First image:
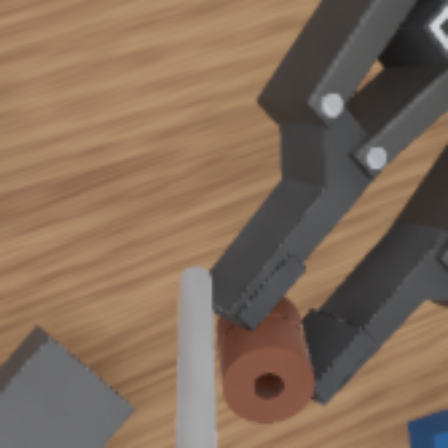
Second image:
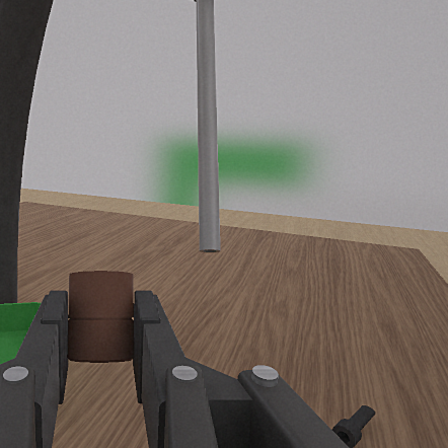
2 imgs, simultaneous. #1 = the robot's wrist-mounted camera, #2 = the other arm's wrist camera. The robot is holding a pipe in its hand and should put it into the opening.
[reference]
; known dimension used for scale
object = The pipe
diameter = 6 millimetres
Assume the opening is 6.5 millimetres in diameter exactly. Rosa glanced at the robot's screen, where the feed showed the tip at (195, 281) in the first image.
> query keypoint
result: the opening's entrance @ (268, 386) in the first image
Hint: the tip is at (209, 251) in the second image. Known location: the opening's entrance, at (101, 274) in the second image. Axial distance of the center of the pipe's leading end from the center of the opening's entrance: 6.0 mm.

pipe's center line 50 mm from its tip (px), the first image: (196, 435)
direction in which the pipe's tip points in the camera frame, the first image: [-0.02, -0.52, 0.85]
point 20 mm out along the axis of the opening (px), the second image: (101, 210)
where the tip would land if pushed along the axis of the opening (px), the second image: (211, 271)
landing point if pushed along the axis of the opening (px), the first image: (194, 266)
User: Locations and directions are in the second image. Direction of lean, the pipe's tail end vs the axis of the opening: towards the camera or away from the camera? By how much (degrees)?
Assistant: away, 1 degree
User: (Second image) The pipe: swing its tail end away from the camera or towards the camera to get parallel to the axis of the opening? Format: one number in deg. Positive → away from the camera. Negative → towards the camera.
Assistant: -1
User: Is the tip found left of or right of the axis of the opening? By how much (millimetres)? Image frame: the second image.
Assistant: right, 32.0 mm
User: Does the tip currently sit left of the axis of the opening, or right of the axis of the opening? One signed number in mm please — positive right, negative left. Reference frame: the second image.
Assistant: +32.0
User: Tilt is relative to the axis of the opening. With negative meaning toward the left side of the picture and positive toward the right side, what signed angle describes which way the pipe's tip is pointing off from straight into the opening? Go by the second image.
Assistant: -3°
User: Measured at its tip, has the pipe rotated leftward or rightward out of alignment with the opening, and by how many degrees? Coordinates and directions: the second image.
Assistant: Leftward, 3°
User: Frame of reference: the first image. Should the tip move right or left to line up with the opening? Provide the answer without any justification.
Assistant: right
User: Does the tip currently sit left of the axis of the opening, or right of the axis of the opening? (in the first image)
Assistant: left
